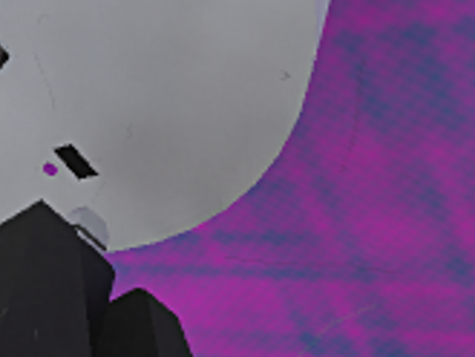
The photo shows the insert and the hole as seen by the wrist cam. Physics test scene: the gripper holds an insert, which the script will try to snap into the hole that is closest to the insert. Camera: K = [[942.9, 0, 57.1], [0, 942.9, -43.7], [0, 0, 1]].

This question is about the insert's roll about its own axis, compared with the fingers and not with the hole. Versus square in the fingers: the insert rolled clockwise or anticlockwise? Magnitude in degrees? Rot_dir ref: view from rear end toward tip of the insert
Can't tell exactly from this view: somewhere between 4° clockwise and 24° anticlockwise. I'd look again from closer, or from another side.

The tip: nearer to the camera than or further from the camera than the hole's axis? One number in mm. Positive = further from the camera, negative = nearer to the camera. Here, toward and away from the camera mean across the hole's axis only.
1.2

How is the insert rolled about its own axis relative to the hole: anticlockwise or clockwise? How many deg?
Unclear from this view: somewhere between 12° clockwise and 16° anticlockwise. A closer look or another angle would help.

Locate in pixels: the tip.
[90, 215]

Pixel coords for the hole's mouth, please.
[75, 162]

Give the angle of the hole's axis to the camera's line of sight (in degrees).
54

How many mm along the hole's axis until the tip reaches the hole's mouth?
5.5 mm

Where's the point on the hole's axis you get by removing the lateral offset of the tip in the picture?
[59, 194]

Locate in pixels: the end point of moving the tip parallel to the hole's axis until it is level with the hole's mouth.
[104, 182]
